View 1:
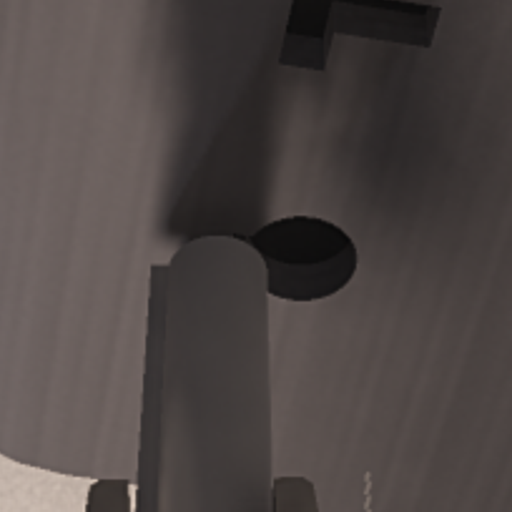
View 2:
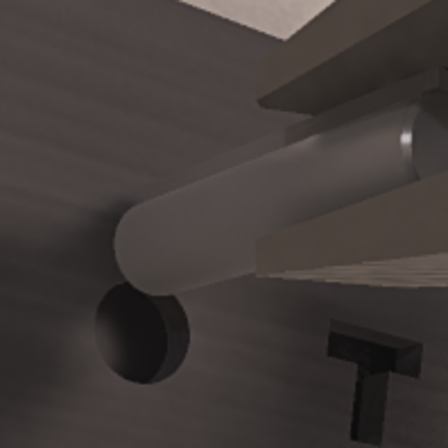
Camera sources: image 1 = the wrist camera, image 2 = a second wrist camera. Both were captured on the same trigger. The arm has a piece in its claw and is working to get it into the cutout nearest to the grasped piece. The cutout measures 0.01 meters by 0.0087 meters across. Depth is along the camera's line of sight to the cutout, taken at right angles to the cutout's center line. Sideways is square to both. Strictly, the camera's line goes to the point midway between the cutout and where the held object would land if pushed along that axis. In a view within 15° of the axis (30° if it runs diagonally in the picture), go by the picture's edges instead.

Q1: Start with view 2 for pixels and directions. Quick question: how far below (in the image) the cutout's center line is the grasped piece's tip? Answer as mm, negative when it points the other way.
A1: -5.9

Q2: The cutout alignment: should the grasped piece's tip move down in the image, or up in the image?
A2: Down

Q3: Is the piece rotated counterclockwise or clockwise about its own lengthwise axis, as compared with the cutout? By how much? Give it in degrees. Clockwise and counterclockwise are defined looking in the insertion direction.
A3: Counterclockwise, 9.7 deg

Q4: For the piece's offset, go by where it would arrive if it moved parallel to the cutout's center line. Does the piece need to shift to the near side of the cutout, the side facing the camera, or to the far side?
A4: near

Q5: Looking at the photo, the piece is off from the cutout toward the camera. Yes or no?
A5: No

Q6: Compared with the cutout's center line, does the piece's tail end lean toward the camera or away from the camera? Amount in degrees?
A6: Away, 0.9 deg

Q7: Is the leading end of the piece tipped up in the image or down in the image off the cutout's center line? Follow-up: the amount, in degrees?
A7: Up, 1.8 deg

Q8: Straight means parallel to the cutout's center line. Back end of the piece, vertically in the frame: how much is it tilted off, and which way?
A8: 1.8°, down

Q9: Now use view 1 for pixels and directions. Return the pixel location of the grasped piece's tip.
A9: (217, 271)

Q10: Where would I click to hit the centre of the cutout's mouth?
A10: (301, 259)

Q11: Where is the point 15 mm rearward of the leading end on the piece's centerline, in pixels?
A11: (215, 419)

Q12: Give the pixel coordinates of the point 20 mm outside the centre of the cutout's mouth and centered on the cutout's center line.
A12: (304, 465)

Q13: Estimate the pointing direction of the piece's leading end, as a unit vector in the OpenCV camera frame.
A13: [0.02, -0.48, 0.88]

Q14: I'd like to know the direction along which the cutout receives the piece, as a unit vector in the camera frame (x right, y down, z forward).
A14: [0.04, -0.50, 0.86]

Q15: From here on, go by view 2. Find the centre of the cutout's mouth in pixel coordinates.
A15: (142, 331)

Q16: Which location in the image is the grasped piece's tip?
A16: (154, 249)

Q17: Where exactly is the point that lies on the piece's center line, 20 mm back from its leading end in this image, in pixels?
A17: (287, 205)

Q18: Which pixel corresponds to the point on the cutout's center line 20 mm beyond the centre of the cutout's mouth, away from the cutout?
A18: (265, 294)

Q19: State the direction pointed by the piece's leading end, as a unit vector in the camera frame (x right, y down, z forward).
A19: [-0.55, 0.03, 0.84]

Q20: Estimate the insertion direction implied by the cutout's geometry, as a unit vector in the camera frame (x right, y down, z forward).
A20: [-0.52, 0.05, 0.85]

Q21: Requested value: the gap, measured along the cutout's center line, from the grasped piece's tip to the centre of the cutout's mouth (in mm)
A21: 1.9 mm

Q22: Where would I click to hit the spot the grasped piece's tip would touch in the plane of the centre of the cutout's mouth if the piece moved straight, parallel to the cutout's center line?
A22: (144, 253)

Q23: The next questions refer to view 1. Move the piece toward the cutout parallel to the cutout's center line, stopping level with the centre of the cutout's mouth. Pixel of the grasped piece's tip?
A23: (217, 254)

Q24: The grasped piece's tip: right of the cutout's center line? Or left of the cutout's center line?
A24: Left
